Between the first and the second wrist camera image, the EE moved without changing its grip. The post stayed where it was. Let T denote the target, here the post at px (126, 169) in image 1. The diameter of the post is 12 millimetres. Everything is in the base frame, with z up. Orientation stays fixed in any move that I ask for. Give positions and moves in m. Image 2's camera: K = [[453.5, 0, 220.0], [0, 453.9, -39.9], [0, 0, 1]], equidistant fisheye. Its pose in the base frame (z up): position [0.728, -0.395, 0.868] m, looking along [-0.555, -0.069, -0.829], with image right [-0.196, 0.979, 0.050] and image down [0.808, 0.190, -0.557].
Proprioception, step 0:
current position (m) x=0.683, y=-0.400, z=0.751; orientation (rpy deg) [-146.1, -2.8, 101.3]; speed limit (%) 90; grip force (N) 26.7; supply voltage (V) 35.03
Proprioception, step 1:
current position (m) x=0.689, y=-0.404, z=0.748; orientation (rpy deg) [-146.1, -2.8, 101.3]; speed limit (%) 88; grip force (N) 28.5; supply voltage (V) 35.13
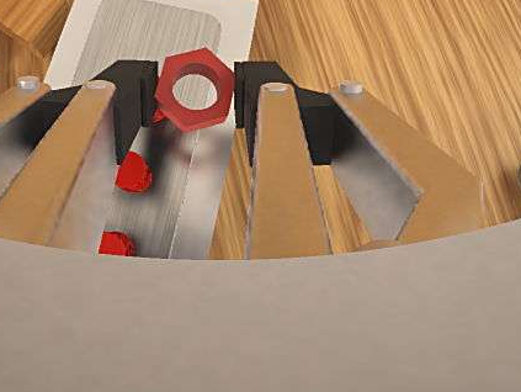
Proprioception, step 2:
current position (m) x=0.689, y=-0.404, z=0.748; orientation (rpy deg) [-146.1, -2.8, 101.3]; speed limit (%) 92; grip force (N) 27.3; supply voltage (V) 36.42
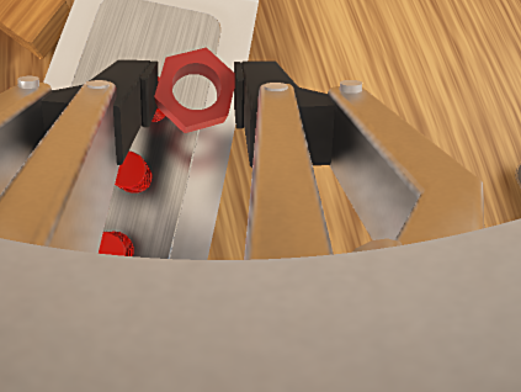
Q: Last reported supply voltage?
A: 36.42 V
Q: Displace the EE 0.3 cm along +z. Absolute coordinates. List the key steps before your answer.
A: Now at x=0.689, y=-0.404, z=0.748
Move by x=0.000, y=0.000, z=0.003
x: 0.689 + 0.000 = 0.689
y: -0.404 + 0.000 = -0.404
z: 0.748 + 0.003 = 0.751
Final answer: x=0.689, y=-0.404, z=0.751
